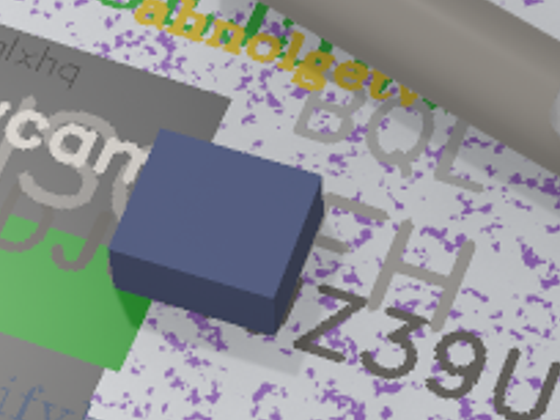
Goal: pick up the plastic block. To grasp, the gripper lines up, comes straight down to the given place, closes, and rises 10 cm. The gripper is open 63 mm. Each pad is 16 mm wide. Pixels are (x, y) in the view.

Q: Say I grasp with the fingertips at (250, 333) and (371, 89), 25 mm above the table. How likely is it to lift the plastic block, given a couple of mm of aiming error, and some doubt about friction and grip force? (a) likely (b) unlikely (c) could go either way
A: b
